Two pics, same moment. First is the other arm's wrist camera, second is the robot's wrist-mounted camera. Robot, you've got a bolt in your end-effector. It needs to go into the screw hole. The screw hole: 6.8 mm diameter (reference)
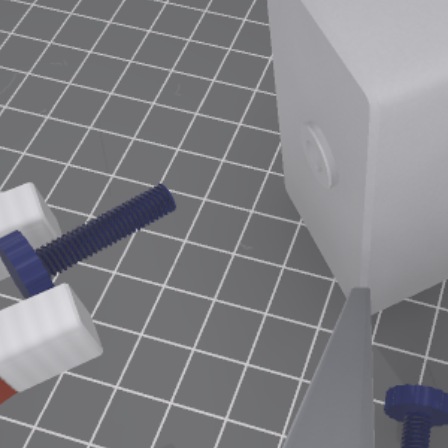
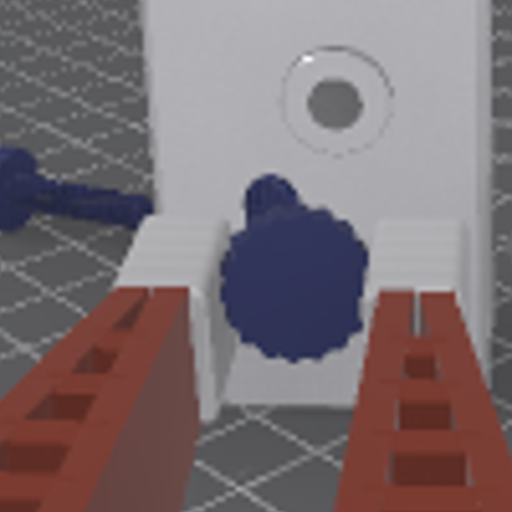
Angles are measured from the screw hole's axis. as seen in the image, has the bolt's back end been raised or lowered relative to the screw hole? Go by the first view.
it's been lowered.
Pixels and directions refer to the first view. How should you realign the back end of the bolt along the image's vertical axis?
Tilt it up
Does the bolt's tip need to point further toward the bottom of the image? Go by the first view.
Yes
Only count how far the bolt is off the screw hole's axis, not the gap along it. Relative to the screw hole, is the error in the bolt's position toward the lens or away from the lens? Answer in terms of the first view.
Away from the lens
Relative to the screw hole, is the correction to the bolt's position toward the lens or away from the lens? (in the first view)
Toward the lens
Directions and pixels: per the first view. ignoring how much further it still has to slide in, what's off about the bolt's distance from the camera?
it's too far
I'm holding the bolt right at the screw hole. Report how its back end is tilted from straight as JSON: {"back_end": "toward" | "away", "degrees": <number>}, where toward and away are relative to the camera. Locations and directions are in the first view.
{"back_end": "toward", "degrees": 13}
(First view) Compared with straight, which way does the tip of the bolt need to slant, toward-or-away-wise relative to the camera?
Toward the camera
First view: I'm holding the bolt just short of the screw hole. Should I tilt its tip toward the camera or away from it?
Toward the camera.
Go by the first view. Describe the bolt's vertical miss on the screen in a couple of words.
Too far up
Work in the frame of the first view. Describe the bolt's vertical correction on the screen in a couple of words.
Move it down
